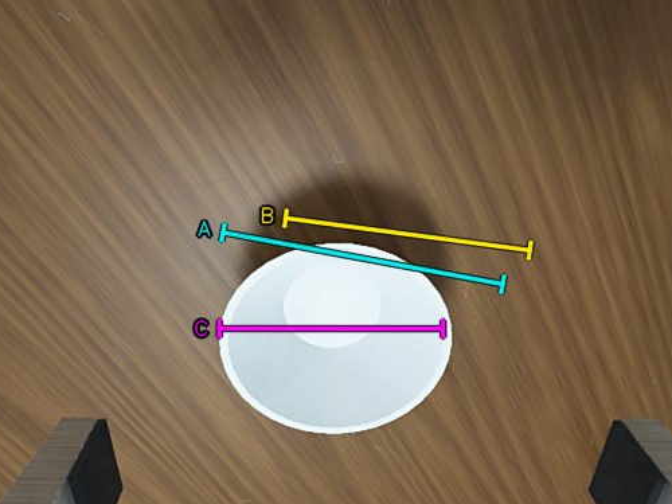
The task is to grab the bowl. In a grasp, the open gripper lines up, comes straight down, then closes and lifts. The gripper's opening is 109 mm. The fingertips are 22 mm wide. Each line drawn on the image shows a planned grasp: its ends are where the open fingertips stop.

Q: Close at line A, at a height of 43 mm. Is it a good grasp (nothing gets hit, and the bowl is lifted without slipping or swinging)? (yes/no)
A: no
